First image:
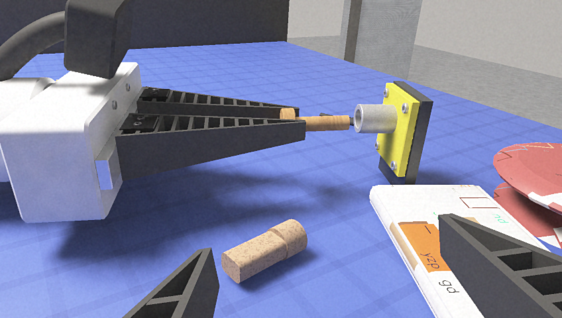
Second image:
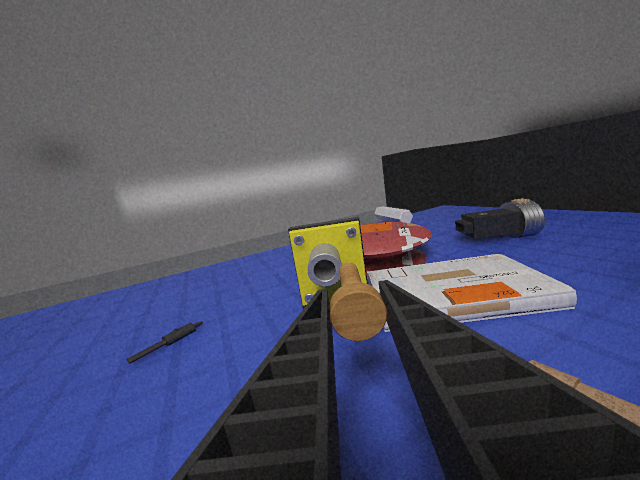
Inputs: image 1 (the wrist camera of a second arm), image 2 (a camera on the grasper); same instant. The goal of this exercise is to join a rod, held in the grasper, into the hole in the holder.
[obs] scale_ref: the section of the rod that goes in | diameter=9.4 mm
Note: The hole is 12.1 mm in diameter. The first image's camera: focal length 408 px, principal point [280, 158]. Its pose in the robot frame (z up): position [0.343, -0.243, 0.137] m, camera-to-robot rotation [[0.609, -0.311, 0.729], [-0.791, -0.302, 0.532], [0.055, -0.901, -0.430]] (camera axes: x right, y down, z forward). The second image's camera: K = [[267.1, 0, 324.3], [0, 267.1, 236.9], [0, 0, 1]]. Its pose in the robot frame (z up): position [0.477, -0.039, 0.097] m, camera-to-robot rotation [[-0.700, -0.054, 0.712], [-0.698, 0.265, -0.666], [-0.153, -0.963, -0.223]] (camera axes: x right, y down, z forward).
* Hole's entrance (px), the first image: [357, 118]
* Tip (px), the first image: [347, 122]
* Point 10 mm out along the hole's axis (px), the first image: [343, 118]
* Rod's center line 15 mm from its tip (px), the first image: [324, 123]
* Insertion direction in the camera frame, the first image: [0.99, 0.00, 0.14]
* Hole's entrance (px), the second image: [324, 270]
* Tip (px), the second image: [348, 270]
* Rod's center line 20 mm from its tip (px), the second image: [352, 289]
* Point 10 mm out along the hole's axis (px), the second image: [324, 277]
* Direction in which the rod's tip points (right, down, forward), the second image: [0.00, -0.27, 0.96]
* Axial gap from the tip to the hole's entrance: 10.6 mm
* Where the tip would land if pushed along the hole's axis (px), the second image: [347, 264]
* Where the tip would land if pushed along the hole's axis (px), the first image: [364, 122]

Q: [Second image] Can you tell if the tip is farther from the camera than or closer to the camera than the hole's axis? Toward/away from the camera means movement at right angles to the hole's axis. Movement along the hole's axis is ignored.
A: Closer

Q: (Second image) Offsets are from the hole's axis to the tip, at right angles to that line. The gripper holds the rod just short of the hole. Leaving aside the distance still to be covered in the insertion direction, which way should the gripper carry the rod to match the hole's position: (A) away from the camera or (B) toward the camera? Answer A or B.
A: A

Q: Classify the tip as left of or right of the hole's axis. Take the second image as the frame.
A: Right

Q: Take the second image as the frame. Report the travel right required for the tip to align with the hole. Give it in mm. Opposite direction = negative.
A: -12.5

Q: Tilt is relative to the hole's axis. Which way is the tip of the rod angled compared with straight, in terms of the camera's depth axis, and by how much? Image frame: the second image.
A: Toward the camera, 3°
